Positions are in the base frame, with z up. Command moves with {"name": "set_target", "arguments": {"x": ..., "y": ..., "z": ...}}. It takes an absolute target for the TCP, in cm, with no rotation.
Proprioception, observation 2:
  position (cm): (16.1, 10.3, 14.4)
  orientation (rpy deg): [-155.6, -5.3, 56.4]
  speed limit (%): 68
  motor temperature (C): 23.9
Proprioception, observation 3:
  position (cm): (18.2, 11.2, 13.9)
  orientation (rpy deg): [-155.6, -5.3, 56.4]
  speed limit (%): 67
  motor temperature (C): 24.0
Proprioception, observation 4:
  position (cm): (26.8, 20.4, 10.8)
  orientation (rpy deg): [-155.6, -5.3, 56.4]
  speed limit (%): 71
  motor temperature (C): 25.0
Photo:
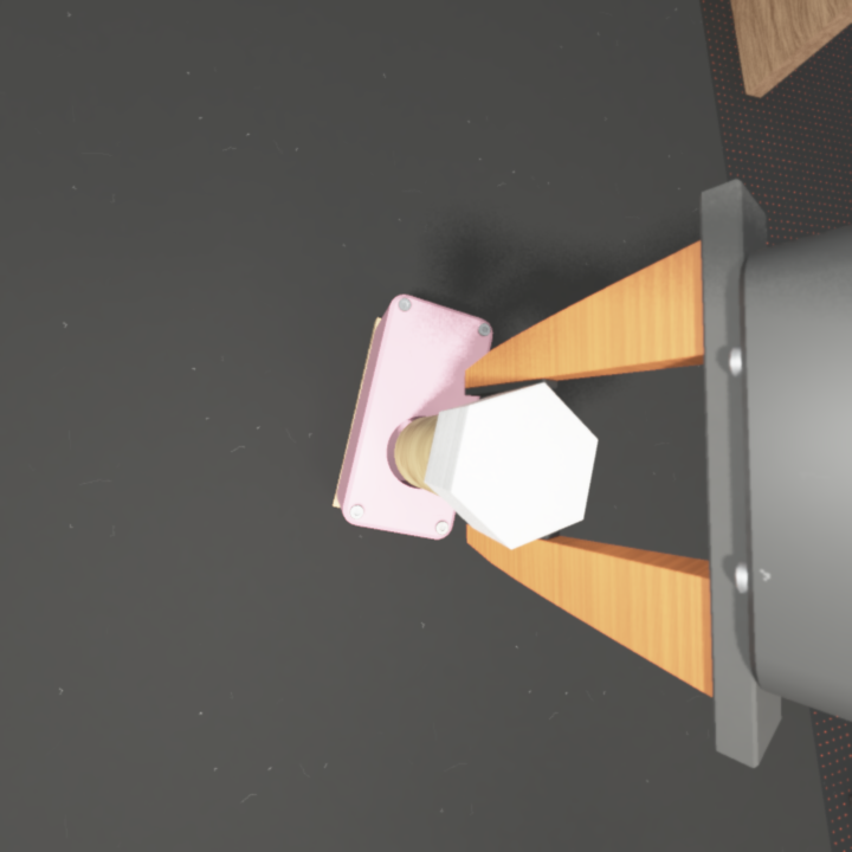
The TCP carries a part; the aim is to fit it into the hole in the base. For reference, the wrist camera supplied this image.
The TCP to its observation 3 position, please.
{"name": "set_target", "arguments": {"x": 18.2, "y": 11.2, "z": 13.9}}
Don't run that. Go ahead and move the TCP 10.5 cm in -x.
{"name": "set_target", "arguments": {"x": 16.3, "y": 20.4, "z": 10.8}}
